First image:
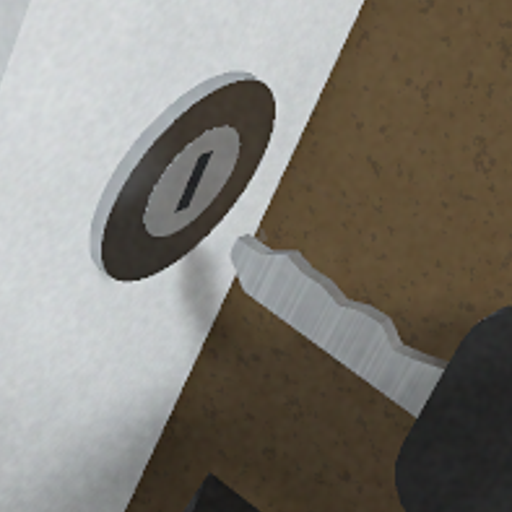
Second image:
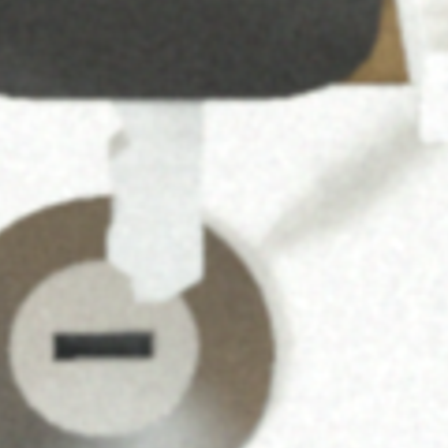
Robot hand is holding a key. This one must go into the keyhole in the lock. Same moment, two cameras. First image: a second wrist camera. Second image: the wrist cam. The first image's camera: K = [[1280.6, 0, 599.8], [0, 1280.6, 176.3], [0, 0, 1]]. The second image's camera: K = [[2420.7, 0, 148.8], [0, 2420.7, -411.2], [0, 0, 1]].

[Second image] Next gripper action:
Move the key 3 mm left and 1 mm closer to the camera. Then slide it straight in.
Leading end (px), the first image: (238, 244)
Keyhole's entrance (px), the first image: (193, 181)
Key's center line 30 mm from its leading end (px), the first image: (489, 426)
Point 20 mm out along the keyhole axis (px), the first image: (357, 300)
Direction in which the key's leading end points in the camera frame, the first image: [-0.82, -0.55, 0.17]
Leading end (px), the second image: (149, 287)
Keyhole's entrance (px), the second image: (103, 346)
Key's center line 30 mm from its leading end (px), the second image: (149, 22)
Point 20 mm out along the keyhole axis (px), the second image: (99, 188)
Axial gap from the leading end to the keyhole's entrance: 7 mm
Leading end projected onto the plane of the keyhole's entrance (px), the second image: (149, 336)
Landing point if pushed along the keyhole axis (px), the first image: (186, 205)
